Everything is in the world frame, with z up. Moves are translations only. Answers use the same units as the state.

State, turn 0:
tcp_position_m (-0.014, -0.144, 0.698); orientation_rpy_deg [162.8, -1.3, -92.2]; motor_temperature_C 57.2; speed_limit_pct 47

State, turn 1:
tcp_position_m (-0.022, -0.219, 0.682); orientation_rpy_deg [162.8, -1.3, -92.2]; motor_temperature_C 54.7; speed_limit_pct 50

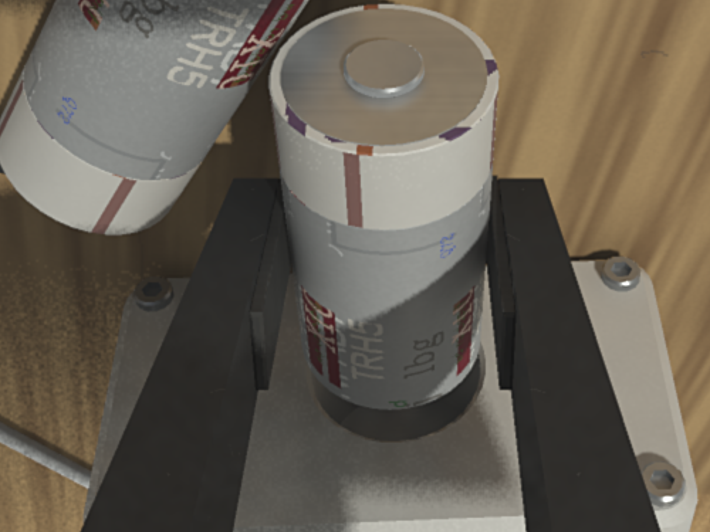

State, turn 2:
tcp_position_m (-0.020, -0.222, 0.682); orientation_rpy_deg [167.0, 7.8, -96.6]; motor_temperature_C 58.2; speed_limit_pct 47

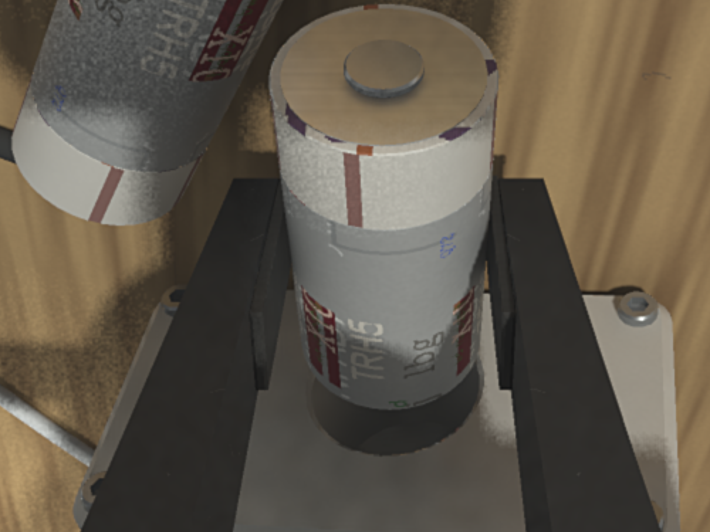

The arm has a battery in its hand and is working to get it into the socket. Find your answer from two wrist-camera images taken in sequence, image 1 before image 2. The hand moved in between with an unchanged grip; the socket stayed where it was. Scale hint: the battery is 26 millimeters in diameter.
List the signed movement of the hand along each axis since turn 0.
(-0.006, -0.078, -0.016)
